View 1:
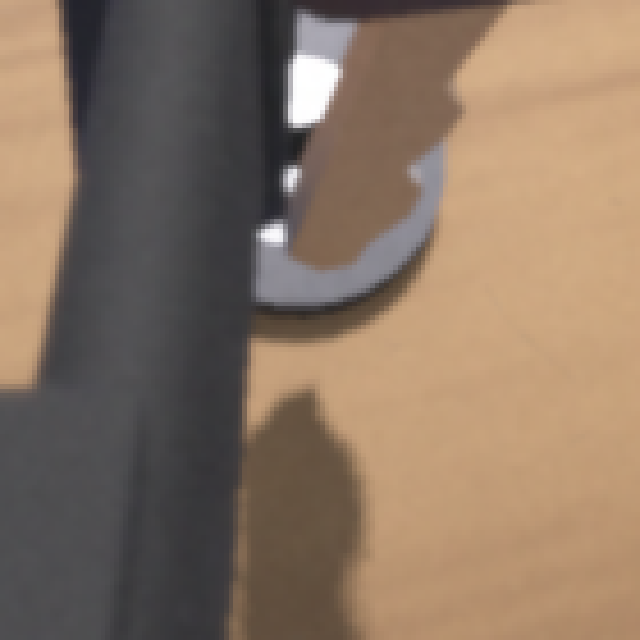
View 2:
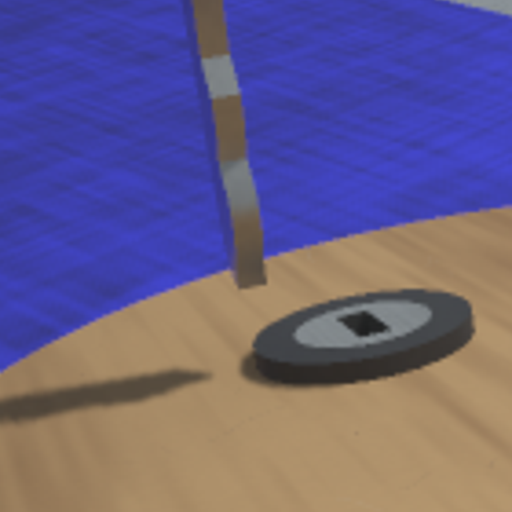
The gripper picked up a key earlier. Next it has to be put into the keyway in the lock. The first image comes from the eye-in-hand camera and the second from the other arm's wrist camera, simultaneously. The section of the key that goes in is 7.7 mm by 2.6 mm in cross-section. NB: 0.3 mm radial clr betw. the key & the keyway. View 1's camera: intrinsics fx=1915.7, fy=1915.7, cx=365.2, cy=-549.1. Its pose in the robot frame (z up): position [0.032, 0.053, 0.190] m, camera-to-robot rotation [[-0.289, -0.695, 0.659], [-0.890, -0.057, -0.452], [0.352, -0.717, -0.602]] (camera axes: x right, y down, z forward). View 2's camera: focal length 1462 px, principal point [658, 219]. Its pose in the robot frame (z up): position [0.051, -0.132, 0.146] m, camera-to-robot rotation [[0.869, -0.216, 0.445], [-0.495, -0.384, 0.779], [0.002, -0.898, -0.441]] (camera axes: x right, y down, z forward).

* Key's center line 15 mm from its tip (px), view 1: [382, 136]
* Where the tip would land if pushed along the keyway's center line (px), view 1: [318, 290]
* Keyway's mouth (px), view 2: [363, 324]
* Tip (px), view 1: [331, 248]
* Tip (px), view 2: [250, 283]
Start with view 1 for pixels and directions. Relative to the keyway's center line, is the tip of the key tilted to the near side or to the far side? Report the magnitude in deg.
Near side, 2.3 degrees
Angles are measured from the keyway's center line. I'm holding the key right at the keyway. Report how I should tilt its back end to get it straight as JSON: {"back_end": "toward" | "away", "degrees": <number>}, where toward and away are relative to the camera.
{"back_end": "toward", "degrees": 2.3}
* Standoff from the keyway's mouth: 6.5 mm
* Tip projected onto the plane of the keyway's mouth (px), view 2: [262, 346]
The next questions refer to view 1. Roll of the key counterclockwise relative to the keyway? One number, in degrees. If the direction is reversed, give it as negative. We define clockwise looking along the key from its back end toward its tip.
-2.4
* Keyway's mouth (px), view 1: [293, 147]
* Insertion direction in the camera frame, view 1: [-0.14, 0.71, 0.69]
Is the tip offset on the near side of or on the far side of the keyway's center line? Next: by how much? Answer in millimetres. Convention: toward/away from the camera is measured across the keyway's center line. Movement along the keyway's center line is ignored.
Near side, 9.1 mm
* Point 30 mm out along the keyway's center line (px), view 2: [313, 28]
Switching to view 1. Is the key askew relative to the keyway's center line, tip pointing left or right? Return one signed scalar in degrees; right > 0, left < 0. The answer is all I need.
-3.6
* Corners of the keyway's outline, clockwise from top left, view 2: [335, 318], [366, 310], [392, 329], [360, 338]
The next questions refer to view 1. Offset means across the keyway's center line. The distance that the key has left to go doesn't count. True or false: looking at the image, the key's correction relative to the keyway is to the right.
False
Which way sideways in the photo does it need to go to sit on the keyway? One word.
left
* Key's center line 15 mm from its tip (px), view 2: [225, 135]
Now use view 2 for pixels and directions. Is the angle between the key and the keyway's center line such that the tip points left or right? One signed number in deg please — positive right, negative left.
-1.1
